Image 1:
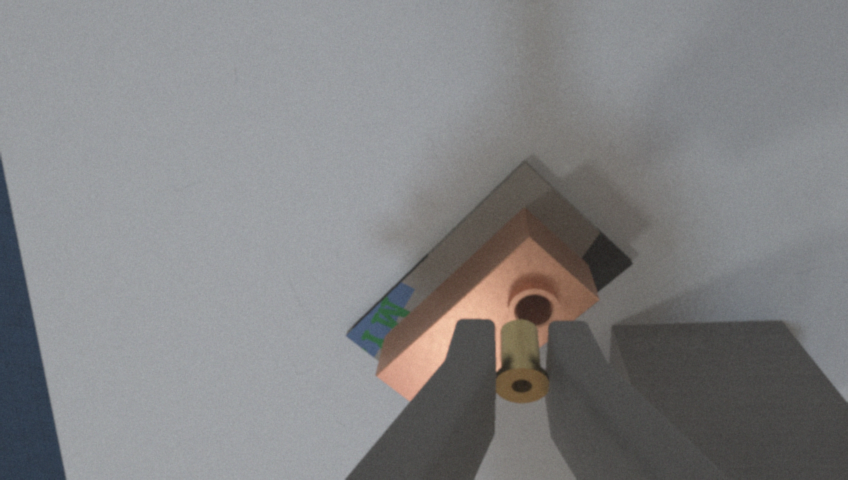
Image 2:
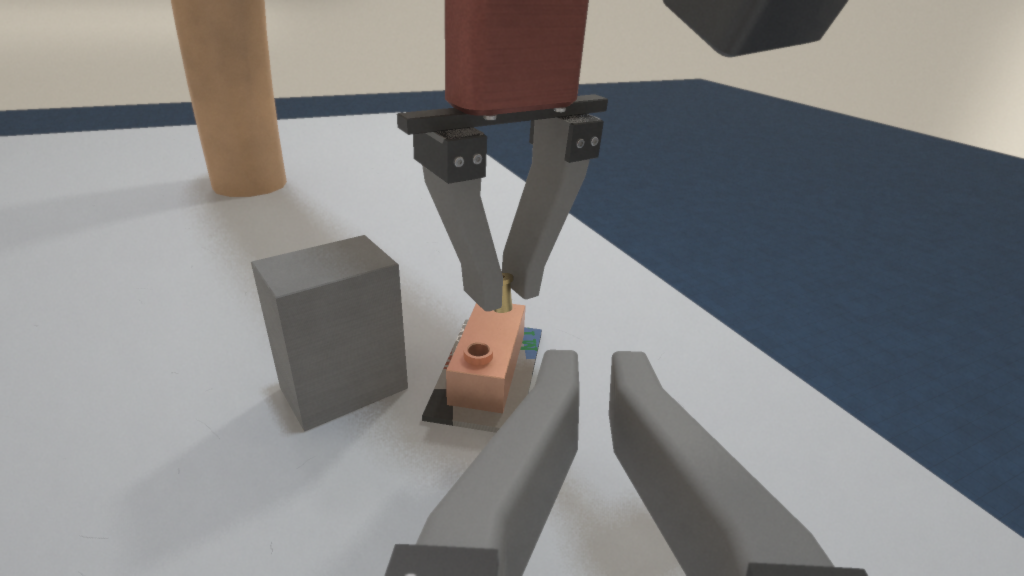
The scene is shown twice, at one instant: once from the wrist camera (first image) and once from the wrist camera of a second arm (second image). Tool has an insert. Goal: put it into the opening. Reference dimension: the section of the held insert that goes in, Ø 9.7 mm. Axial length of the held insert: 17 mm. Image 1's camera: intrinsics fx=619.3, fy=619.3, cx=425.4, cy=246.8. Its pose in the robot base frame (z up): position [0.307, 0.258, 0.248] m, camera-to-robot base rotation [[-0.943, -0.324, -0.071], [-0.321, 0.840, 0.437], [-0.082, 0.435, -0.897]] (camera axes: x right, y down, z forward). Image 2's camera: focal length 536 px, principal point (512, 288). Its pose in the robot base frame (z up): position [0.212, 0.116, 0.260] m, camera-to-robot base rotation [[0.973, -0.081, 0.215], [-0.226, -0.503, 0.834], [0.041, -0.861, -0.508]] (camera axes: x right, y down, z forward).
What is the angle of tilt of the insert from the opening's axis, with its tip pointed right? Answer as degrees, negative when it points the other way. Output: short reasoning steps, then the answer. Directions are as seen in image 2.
Tip at (503, 309)
10 mm back along its center line: (501, 290)
If it were straight, that would be at (503, 292)
The difference has a component of 2.3 px left
At about 1.99 px/mm, that's 2.3 / 1.99 = 1.2 mm
Its tail end leans asin(1.2 / 10) = 7° that way, so its tip points right
So: 7
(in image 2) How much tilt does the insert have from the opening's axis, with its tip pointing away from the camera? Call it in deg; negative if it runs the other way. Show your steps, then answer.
Tip at (503, 309)
10 mm back along its center line: (501, 290)
If it were straight, that would be at (503, 292)
The difference has a component of 2.0 px away from the camera
At about 1.03 px/mm, that's 2.0 / 1.03 = 1.9 mm
Its tail end leans asin(1.9 / 10) = 11° that way, so its tip points towards the camera
So: -11
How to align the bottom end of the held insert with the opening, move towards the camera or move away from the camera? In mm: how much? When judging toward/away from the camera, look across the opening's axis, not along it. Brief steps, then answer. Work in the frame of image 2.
Image 2: tip at (503, 309), opening at (478, 349)
Image 1: tip at (519, 332), opening at (534, 311)
Let g be the gap along the axis, d the offset away from image 2's camera, and s the offset to the right in image 2
s ≈ 12.5 mm
In image 2 it looks 20.3 mm out along the axis: 0.8 g + 0.6 d - 0.02 s = 20.3
In image 1 it looks -4.6 mm across the axis (right is positive): -0.67 d - 0.75 s = -4.6
Solving: g = 31.0 mm, d = -7.1 mm
So: 7.1 mm away
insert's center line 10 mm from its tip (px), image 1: (520, 362)
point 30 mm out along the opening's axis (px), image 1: (542, 370)
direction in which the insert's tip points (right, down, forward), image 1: [0.08, -0.63, 0.78]
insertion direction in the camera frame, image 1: [0.08, -0.44, 0.90]
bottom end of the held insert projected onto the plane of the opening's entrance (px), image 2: (501, 357)
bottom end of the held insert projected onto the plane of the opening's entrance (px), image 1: (513, 275)
